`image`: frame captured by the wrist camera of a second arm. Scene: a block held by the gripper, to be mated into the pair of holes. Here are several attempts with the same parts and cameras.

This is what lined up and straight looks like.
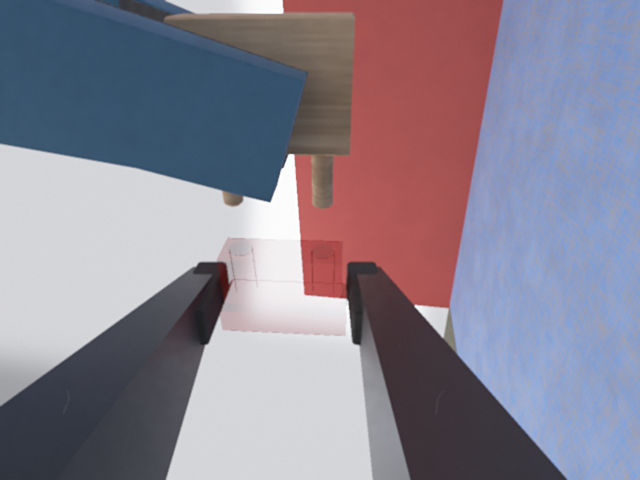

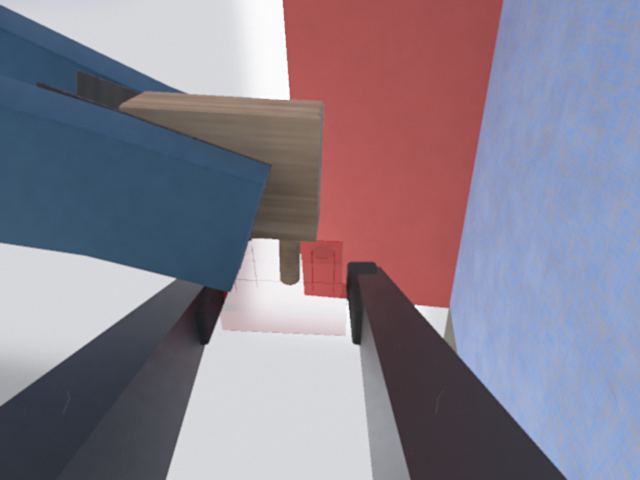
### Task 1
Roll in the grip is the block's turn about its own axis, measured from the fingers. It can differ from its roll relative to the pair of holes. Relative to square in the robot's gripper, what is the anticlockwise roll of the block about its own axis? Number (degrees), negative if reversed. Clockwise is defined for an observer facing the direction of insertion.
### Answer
0
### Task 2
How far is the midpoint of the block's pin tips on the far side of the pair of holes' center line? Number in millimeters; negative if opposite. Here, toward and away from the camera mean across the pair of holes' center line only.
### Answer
-10
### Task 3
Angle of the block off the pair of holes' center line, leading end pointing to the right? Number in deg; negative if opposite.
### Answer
-2
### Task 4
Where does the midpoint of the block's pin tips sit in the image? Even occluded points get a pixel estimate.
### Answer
x=243, y=277
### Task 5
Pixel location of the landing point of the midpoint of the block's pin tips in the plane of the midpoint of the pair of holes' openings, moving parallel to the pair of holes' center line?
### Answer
x=244, y=279

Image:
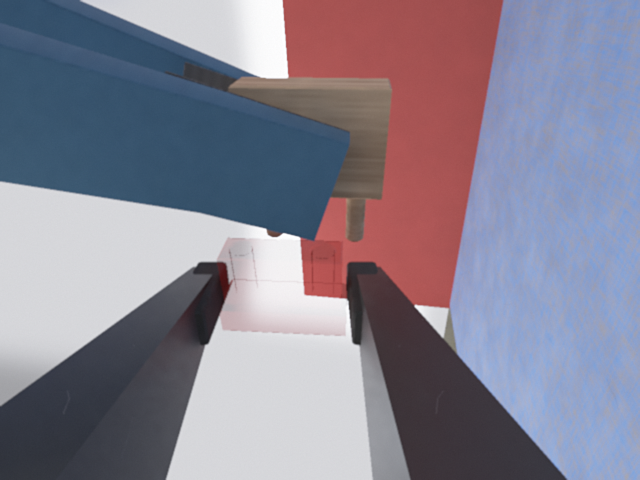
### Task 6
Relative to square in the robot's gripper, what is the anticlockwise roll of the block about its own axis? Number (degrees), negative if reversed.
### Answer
-2
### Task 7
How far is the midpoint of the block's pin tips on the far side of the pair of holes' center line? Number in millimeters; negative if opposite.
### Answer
4
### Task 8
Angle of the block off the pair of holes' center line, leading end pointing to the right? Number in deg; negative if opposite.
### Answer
0
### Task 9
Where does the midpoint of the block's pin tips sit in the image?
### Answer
x=314, y=236
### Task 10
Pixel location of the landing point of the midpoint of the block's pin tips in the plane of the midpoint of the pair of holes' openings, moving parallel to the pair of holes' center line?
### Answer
x=314, y=237

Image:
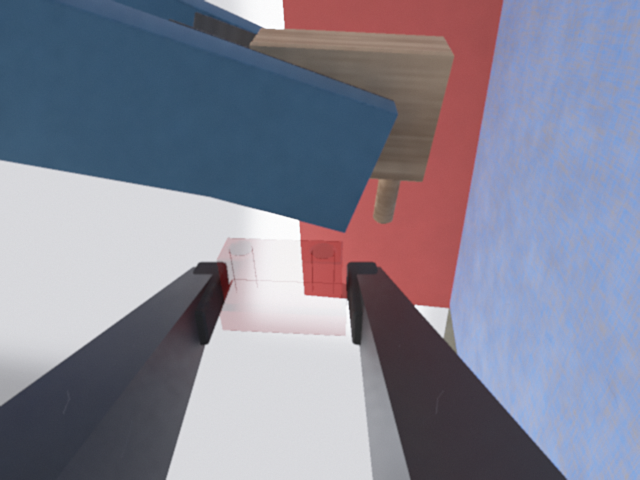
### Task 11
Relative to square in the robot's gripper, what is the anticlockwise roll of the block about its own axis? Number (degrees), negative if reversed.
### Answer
0
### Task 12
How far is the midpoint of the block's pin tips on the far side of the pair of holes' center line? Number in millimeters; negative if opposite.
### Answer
-1
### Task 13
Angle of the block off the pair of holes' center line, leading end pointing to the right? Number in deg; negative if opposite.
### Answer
-2
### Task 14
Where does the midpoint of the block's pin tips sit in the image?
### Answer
x=338, y=216
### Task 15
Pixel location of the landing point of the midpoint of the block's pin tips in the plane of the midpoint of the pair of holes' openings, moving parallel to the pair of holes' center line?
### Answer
x=337, y=250

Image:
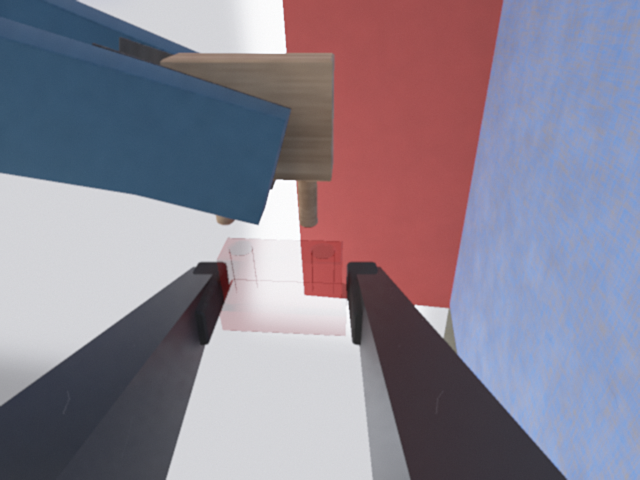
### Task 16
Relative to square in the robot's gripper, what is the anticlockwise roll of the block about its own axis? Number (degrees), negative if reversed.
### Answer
0
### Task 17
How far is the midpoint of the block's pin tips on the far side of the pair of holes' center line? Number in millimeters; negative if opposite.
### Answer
4
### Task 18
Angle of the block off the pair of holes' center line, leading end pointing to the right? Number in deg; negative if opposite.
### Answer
0
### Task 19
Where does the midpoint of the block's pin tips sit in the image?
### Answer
x=267, y=223
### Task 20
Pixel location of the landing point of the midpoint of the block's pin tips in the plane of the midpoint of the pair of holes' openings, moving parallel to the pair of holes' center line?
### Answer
x=269, y=241

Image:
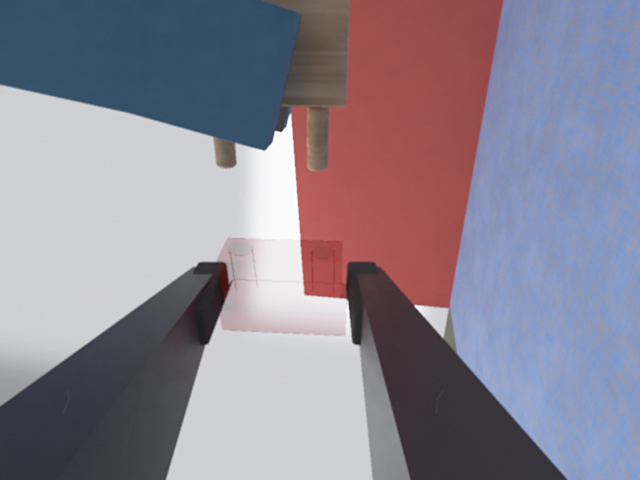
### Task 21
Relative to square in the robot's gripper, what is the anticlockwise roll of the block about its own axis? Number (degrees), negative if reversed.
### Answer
0
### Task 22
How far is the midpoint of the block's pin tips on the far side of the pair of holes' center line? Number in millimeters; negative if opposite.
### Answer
2
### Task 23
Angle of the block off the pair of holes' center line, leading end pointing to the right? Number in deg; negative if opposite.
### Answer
-2
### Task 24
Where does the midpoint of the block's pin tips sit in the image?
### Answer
x=271, y=168
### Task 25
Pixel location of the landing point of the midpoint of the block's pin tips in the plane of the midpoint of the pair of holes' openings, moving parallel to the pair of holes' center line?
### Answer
x=278, y=244

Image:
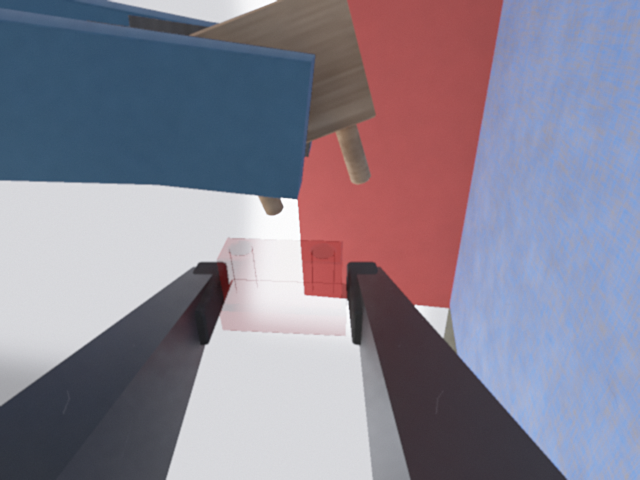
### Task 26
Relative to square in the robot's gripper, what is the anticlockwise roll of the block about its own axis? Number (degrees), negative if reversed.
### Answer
13
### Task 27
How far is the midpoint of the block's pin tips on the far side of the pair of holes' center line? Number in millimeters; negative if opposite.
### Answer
-1
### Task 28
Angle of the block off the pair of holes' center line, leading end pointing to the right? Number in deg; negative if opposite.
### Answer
18
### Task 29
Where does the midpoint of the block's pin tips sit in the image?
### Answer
x=318, y=196
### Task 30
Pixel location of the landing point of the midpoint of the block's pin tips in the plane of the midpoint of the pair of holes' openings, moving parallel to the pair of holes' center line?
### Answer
x=319, y=250

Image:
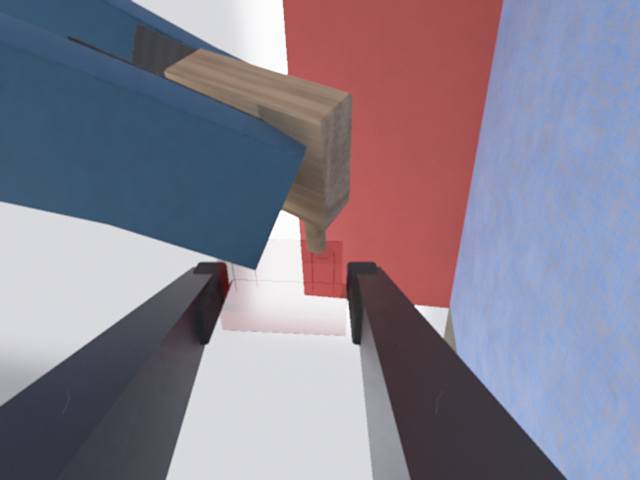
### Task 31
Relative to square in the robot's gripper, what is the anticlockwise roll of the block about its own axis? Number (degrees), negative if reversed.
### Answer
-29
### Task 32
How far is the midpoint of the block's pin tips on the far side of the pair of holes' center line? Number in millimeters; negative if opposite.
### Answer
0
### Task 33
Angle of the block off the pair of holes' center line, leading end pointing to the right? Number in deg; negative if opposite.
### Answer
4
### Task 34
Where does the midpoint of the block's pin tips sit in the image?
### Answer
x=280, y=229
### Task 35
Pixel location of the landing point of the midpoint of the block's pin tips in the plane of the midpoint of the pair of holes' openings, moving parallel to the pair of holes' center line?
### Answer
x=281, y=249
